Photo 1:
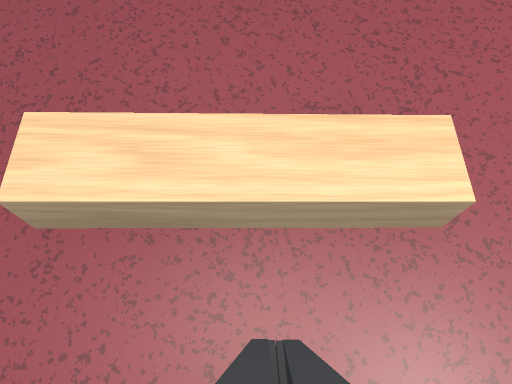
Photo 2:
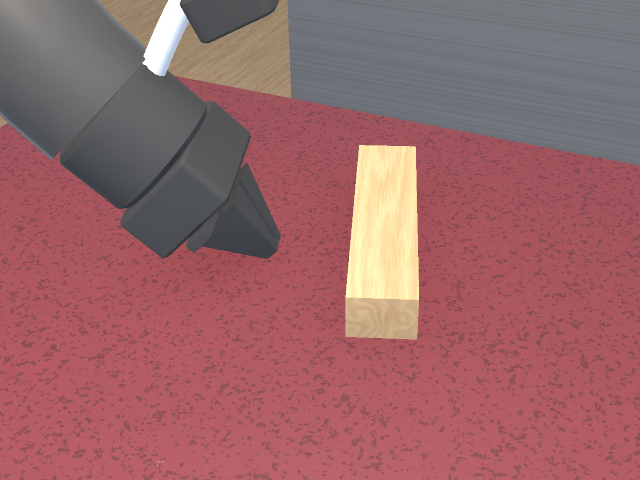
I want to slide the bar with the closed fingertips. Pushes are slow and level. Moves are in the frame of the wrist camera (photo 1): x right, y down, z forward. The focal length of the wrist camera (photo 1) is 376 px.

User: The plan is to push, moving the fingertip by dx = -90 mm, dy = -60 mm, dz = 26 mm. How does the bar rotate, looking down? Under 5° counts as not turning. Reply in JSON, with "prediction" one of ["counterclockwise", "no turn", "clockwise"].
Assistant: {"prediction": "clockwise"}

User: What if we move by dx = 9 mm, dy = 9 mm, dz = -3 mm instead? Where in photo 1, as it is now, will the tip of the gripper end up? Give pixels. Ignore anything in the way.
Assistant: (304, 378)
